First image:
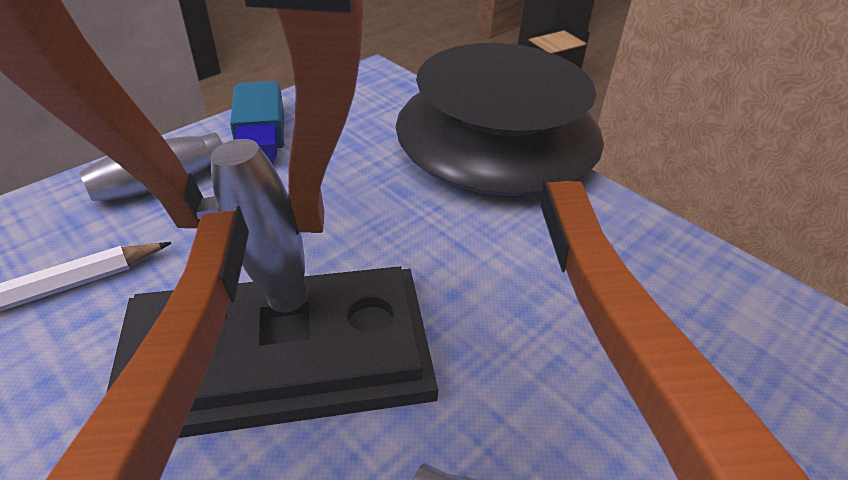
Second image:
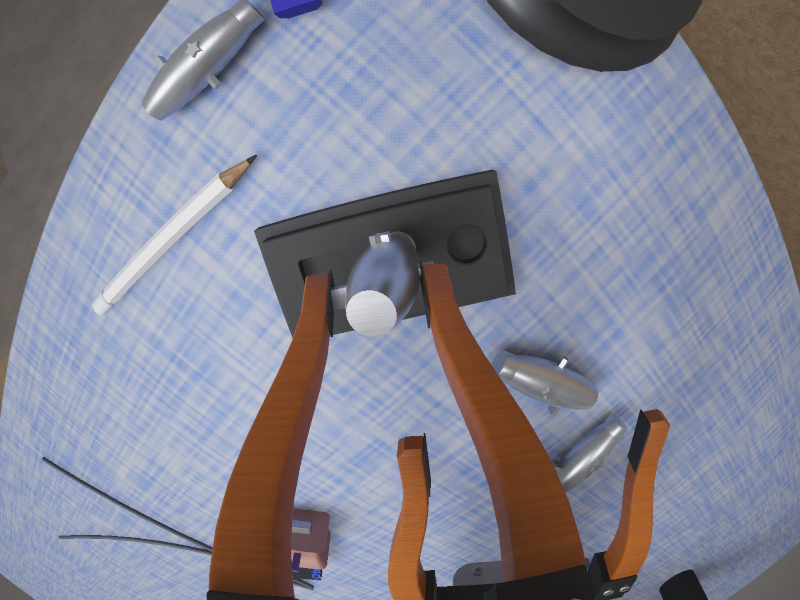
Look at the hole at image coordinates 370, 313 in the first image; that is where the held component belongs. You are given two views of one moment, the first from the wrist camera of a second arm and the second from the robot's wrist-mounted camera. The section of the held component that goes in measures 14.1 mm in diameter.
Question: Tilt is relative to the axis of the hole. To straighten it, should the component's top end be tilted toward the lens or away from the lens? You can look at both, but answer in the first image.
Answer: Toward the lens, 2 degrees.

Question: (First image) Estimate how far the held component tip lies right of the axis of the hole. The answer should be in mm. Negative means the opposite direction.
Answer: -27.5

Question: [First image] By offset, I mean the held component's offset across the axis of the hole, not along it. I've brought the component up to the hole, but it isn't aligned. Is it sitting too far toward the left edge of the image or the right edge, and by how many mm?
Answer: The left edge, 27.5 mm

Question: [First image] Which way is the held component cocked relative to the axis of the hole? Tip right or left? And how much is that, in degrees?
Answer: 7 degrees right

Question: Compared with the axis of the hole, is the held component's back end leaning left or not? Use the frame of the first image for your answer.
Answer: yes

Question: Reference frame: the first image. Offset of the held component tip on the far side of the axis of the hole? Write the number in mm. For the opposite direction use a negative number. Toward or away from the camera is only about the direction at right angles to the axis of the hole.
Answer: 7.2

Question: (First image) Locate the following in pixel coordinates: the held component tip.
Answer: [288, 297]

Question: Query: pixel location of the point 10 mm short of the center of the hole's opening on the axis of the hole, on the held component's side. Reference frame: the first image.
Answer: [369, 294]

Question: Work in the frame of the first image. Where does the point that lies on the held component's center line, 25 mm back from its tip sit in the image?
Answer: [269, 245]

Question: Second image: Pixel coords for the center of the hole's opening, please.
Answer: [467, 245]

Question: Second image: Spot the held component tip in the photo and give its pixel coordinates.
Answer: [398, 248]

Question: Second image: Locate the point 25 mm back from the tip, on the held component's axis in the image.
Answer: [389, 269]

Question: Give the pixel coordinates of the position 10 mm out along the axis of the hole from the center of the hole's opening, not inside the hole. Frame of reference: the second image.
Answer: [472, 252]

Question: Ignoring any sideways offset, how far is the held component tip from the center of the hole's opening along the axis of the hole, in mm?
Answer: 5.4 mm

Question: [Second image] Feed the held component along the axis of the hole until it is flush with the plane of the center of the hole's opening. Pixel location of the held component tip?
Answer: [398, 244]

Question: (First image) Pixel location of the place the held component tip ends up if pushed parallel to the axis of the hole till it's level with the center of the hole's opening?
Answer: [290, 307]
